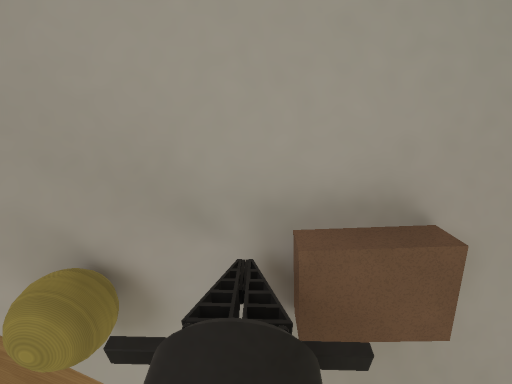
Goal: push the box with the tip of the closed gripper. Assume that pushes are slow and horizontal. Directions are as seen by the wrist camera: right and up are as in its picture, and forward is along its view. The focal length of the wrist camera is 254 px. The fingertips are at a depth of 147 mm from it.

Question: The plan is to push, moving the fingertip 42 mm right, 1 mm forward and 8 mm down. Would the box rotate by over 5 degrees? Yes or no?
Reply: No

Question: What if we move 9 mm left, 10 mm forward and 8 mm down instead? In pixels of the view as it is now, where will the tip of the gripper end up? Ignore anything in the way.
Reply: (232, 273)

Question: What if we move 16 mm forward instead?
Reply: (246, 258)

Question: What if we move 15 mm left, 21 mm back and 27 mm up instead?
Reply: (213, 223)
